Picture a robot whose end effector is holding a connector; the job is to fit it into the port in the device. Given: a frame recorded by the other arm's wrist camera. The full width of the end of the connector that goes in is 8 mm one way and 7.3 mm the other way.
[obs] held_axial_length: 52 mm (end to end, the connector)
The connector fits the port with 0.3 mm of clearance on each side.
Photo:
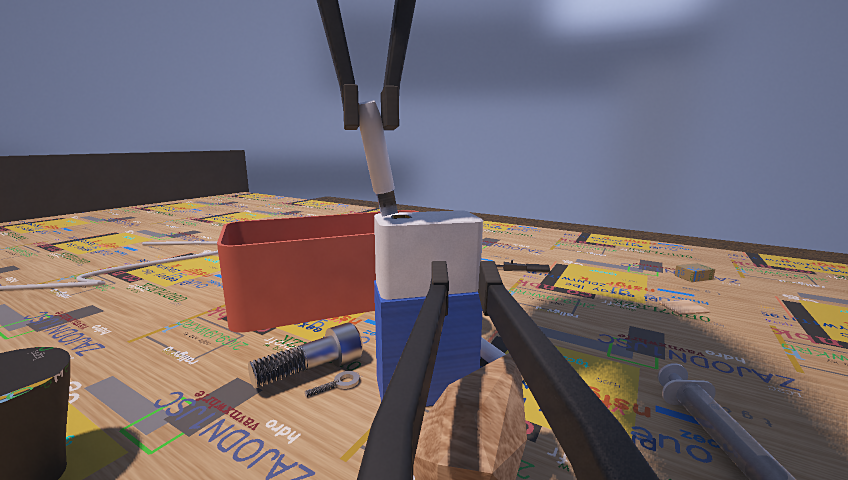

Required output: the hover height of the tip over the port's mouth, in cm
0.31 cm
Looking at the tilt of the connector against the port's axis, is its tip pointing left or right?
Right
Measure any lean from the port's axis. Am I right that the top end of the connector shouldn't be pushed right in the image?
No
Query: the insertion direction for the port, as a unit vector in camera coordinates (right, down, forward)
[-0.01, 0.97, 0.26]
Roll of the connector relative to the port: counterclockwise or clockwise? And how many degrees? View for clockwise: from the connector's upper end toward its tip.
Hard to tell from this view: probably between 7.0 degrees clockwise and 23.0 degrees counterclockwise. I'd look again from closer, or from another side.
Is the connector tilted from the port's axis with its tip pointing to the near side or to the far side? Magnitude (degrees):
Far side, 11.3 degrees
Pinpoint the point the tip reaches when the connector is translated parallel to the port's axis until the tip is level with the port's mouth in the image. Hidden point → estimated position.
(388, 218)
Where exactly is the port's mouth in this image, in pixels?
(400, 216)
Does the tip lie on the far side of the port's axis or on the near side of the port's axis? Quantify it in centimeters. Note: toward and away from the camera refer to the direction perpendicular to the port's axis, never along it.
Can't tell exactly from this view: probably between 0.70 cm to the near side and 0.50 cm to the far side. I'd look again from closer, or from another side.
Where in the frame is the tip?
(388, 212)
